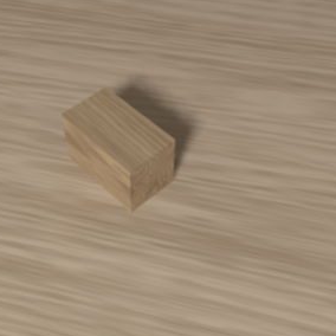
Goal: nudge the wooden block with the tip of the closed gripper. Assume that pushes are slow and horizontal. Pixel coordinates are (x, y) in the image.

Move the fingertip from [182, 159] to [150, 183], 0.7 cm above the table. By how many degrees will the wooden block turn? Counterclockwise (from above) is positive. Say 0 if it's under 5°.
-27
